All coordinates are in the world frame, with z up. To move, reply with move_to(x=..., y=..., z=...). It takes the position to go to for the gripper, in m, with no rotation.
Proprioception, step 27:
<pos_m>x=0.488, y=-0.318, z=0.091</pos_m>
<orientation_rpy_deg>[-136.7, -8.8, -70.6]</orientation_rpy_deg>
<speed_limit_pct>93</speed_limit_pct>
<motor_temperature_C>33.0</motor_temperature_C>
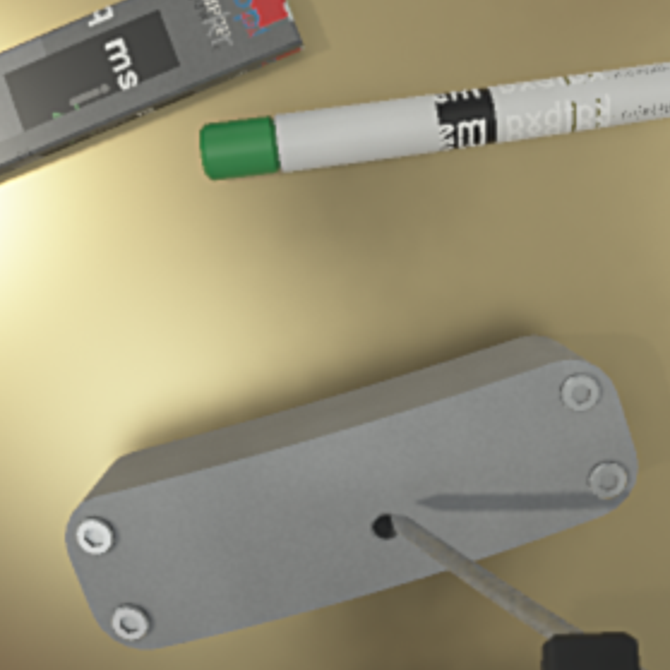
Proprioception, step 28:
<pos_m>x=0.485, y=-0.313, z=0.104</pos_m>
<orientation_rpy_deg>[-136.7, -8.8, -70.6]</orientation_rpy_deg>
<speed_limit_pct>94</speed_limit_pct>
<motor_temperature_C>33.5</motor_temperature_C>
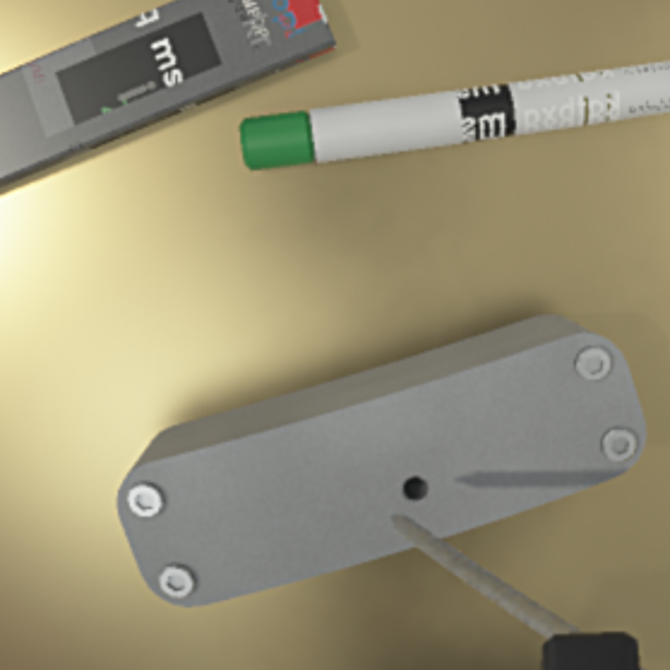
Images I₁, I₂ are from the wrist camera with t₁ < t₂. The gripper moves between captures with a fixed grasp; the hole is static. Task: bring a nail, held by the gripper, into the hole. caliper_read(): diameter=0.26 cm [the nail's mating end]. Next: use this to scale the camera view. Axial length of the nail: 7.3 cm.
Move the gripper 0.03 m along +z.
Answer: move_to(x=0.485, y=-0.313, z=0.134)
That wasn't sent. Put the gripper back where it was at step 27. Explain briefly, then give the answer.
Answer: Now at x=0.485, y=-0.313, z=0.104
Move by x=0.003, y=-0.005, z=-0.013
x: 0.485 + 0.003 = 0.488
y: -0.313 - 0.005 = -0.318
z: 0.104 - 0.013 = 0.091
=> move_to(x=0.488, y=-0.318, z=0.091)
